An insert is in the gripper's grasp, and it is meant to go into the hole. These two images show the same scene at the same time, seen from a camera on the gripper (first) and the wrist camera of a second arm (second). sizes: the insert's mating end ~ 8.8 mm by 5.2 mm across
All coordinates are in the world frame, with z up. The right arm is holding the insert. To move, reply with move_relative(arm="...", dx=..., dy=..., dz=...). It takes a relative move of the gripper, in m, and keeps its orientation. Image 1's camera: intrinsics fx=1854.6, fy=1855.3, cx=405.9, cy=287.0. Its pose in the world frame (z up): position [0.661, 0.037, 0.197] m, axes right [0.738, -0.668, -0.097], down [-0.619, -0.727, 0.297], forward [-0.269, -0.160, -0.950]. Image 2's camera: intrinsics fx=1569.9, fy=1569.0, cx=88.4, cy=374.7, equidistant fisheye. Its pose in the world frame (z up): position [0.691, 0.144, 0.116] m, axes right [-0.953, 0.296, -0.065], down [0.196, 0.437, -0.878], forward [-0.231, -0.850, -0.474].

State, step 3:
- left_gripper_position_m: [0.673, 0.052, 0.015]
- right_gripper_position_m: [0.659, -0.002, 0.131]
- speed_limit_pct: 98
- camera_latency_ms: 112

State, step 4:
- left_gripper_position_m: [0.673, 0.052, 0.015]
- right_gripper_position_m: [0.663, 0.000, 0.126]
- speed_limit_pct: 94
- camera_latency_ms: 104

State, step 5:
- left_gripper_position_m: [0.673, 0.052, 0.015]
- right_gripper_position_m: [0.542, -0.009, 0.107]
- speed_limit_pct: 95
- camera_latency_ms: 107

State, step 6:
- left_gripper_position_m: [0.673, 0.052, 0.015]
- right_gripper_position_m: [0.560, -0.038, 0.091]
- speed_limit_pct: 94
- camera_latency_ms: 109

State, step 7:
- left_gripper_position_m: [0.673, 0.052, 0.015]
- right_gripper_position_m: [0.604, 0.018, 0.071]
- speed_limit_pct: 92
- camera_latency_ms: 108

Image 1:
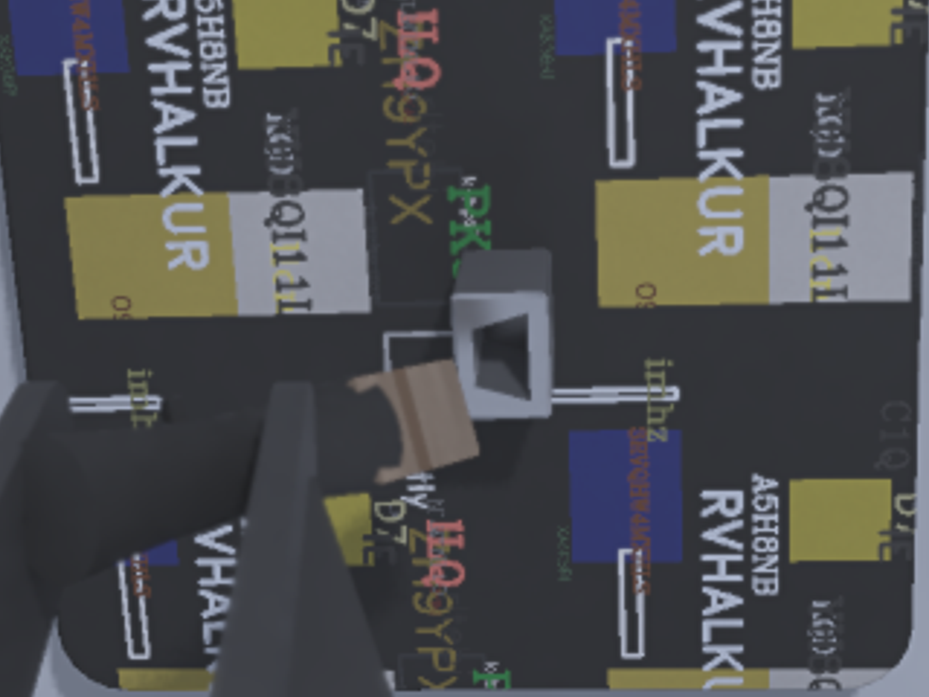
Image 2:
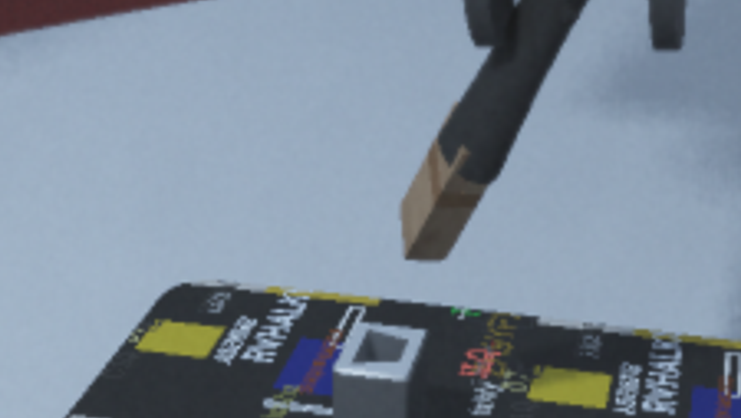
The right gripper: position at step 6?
[0.560, -0.038, 0.091]

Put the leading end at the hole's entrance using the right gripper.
move_relative(arm="right", dx=0.003, dy=-0.003, dz=-0.014)

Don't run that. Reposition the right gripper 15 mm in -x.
move_relative(arm="right", dx=-0.015, dy=0.000, dz=0.000)
